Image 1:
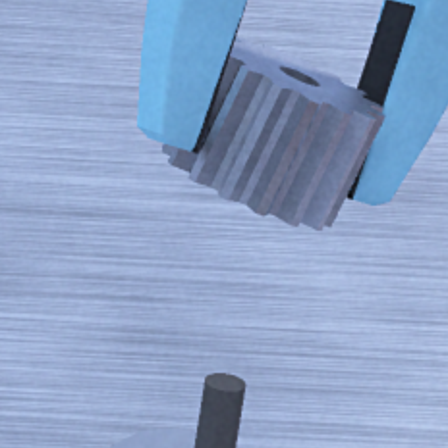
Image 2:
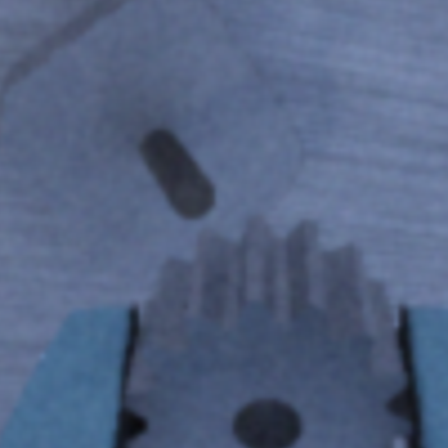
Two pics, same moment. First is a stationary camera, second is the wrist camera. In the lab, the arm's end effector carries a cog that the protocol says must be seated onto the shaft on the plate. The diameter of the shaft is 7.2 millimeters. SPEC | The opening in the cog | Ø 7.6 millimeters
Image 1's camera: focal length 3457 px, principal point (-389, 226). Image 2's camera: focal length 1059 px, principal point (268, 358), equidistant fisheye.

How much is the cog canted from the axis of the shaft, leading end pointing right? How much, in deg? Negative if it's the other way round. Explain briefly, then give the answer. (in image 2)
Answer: Leading end at (267, 329)
20 mm back along its center line: (267, 421)
If it were straight, that would be at (324, 416)
The difference has a component of 54.6 px left
At about 8.73 px/mm, that's 54.6 / 8.73 = 6.3 mm
Its rear end leans asin(6.3 / 20) = 18° that way, so its leading end points right
Answer: 18

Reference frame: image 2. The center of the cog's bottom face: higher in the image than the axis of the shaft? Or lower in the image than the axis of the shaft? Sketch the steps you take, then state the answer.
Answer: Leading end at (267, 329), shaft at (193, 198)
Gap along the axis ≈ 36.0 mm
Pushed straight on, it lands at (194, 216)
Its miss has a component of 18.7 px down in the image
Scale that way ≈ 5.94 px/mm
Offset = 18.7 / 5.94 = 3.1 mm
Answer: Lower

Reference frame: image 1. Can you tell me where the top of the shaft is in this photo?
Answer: (225, 382)

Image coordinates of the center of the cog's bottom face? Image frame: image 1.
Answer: (246, 186)

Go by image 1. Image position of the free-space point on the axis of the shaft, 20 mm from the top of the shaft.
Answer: (241, 278)

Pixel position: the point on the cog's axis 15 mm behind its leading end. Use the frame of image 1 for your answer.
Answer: (284, 108)

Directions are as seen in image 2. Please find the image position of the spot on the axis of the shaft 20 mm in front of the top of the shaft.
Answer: (230, 253)

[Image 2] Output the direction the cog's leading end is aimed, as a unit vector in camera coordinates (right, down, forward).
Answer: [0.00, -0.53, 0.85]

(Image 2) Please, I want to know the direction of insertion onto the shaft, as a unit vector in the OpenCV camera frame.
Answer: [-0.31, -0.50, 0.80]

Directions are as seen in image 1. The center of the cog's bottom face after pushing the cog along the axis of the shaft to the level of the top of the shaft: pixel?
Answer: (217, 374)

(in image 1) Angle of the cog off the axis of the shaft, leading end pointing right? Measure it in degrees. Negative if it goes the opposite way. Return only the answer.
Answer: -16
